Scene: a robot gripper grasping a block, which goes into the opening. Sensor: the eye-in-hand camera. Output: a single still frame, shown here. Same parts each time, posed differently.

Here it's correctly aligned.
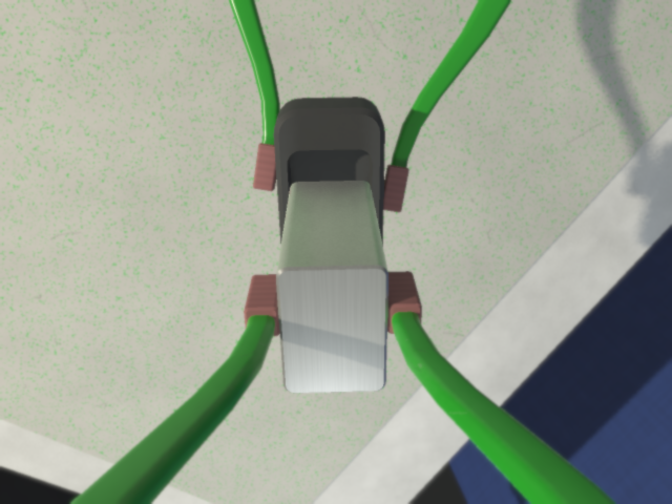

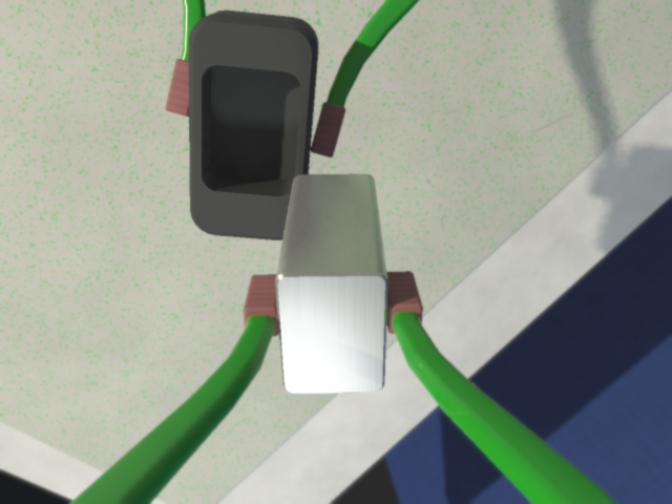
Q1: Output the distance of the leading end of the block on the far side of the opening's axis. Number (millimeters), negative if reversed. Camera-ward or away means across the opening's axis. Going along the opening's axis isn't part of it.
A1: +19.4
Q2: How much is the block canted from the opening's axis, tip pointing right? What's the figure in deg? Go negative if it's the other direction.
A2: +1
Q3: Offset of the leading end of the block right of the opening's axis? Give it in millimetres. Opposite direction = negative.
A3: +26.9

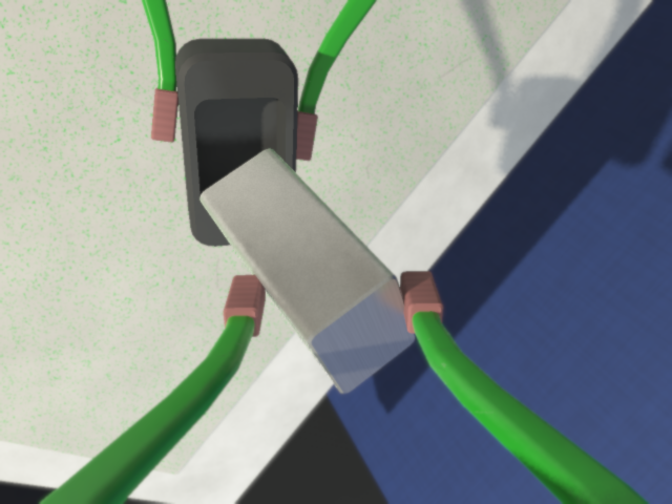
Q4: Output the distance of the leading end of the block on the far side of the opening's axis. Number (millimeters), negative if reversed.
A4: +2.8
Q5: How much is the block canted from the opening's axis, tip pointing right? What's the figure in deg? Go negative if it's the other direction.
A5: -16

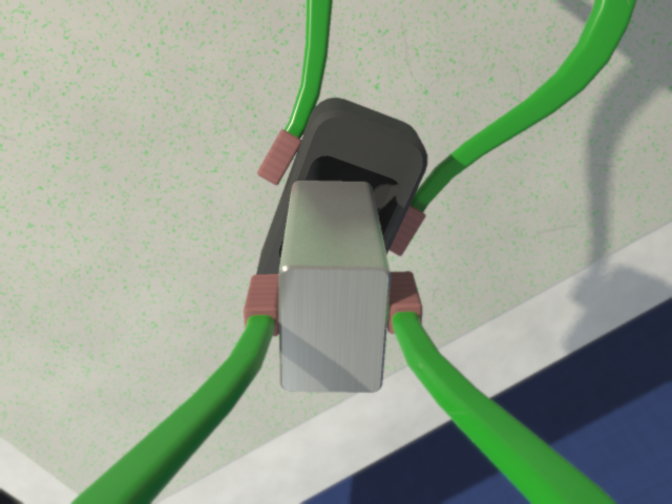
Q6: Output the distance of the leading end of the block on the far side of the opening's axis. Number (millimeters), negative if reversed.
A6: +2.5
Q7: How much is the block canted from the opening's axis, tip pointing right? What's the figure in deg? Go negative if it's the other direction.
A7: 0
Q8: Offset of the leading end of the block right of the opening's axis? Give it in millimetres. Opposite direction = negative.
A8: -2.3

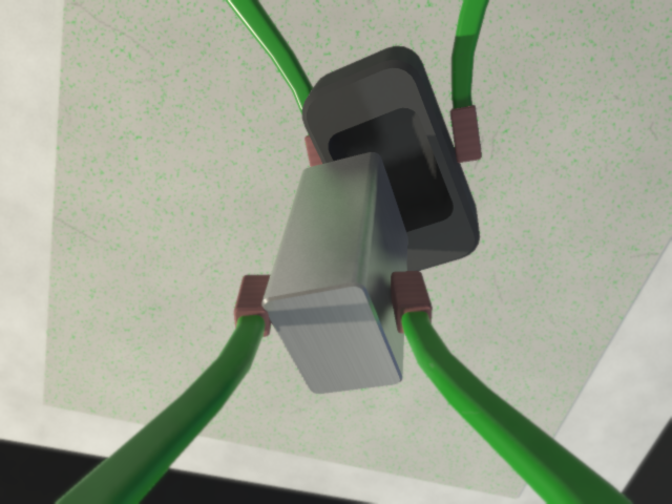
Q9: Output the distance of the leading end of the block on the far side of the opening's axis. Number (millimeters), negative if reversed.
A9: +7.7
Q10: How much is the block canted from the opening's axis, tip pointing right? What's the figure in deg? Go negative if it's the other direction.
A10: -3
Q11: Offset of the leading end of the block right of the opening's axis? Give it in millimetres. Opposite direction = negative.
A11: -7.8

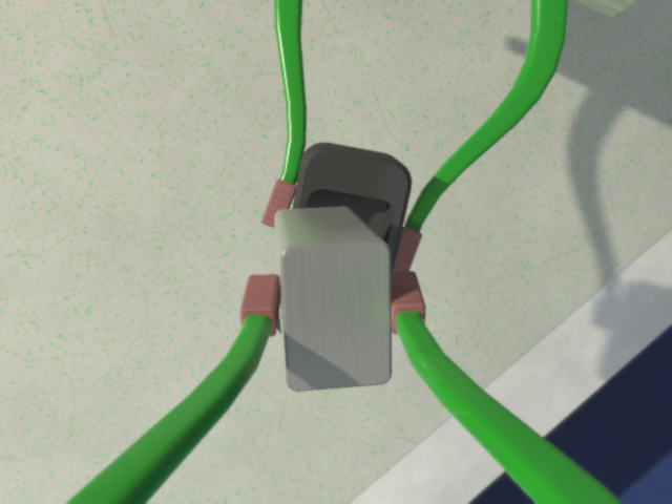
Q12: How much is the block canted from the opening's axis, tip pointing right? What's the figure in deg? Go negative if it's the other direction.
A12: -5
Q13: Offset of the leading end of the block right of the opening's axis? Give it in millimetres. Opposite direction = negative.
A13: -8.2

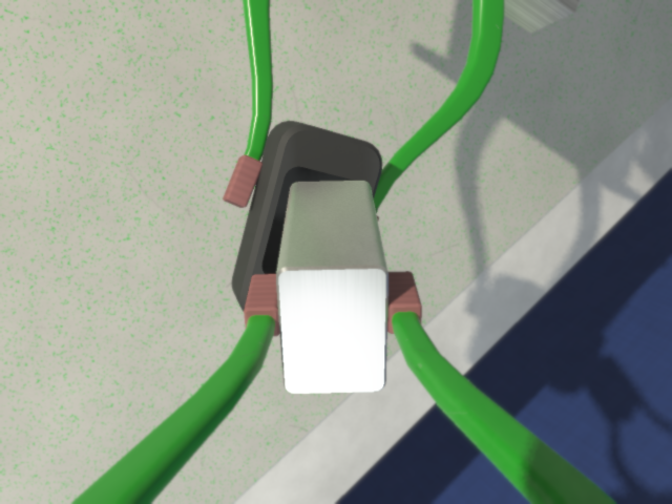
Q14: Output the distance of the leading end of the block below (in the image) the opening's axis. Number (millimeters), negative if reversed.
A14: -2.4
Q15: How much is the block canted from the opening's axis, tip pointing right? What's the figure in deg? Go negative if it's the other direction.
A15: +17
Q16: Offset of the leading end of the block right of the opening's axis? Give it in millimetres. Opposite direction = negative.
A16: +1.1
